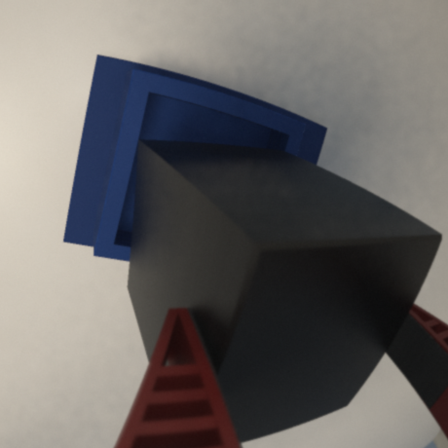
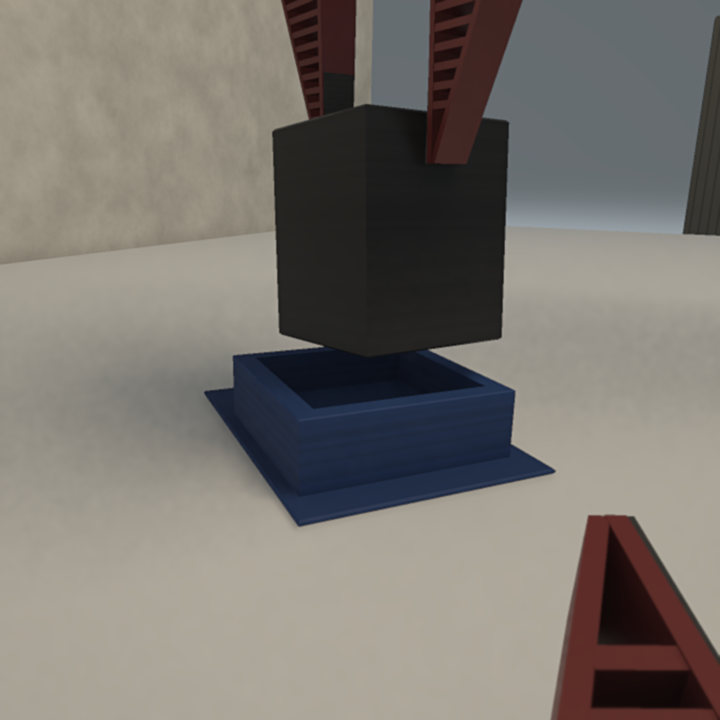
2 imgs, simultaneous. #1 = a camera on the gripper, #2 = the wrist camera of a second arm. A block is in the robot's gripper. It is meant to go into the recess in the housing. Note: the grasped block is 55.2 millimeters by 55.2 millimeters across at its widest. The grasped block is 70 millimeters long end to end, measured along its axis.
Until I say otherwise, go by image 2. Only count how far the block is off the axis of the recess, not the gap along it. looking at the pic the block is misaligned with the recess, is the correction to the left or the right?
to the left
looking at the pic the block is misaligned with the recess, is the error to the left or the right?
to the right
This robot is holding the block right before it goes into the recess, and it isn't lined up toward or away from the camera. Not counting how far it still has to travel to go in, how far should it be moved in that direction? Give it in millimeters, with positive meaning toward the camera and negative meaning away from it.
+2.9 mm
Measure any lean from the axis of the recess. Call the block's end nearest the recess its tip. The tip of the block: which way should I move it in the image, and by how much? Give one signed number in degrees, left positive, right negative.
1.8°
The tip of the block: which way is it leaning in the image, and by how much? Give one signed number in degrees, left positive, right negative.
-1.8°
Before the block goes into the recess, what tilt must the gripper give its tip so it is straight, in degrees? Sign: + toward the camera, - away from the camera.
-4.0°
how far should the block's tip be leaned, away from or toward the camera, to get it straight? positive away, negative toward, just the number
+4.0°
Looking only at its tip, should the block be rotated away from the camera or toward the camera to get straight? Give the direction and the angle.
Away from the camera, 4.0°
